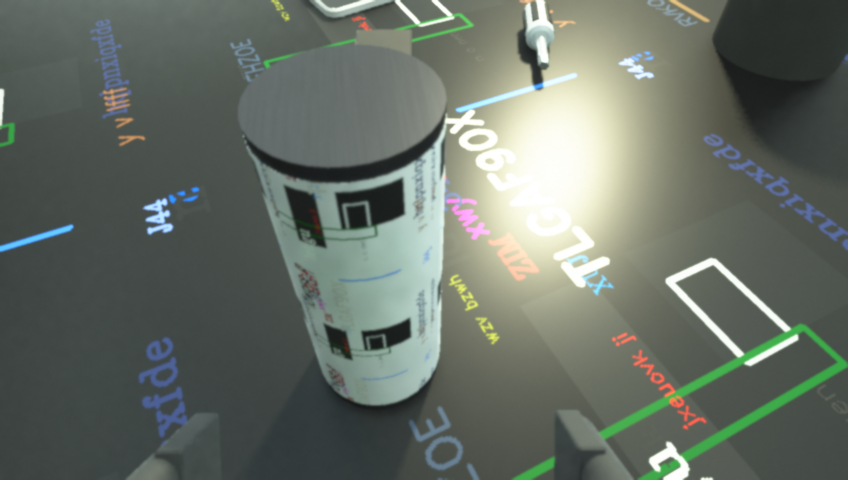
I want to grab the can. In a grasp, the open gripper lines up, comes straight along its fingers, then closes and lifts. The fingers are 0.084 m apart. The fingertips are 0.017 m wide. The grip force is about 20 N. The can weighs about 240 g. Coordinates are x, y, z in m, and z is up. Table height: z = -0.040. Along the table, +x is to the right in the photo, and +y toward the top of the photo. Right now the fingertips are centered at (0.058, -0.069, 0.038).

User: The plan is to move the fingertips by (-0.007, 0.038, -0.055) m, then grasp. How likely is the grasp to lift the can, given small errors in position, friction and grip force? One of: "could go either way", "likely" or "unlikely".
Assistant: unlikely

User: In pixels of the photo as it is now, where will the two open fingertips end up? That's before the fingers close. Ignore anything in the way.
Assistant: (271, 398) and (493, 396)
